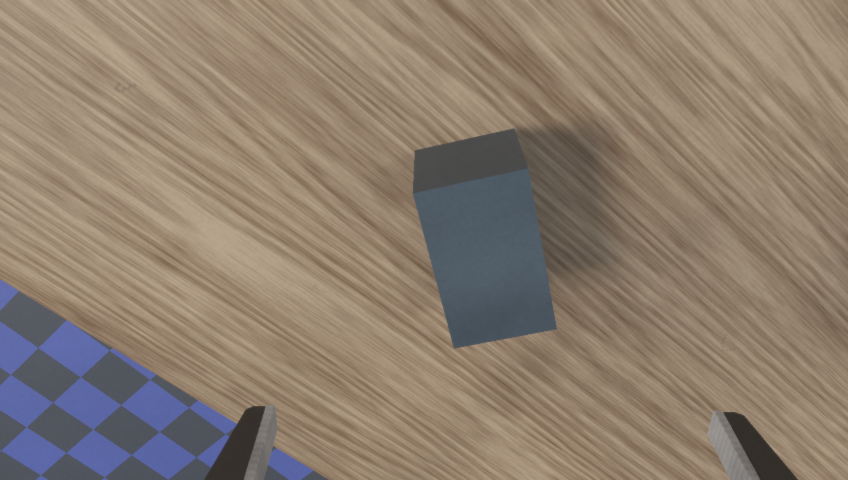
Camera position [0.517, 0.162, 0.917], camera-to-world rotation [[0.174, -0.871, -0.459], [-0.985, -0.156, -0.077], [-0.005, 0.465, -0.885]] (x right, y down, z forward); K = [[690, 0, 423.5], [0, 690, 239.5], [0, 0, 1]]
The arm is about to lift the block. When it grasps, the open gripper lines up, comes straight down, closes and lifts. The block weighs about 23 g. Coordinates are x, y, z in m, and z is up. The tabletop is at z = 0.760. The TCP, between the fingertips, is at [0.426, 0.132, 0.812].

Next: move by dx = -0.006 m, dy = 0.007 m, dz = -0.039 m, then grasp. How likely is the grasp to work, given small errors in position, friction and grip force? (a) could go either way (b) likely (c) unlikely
c

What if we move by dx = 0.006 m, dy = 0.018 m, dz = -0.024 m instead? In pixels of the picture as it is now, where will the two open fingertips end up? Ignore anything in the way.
[220, 308] and [604, 313]

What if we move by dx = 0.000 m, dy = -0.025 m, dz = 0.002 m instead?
[398, 439] and [830, 445]

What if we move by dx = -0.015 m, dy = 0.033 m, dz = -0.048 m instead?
[181, 318] and [504, 322]
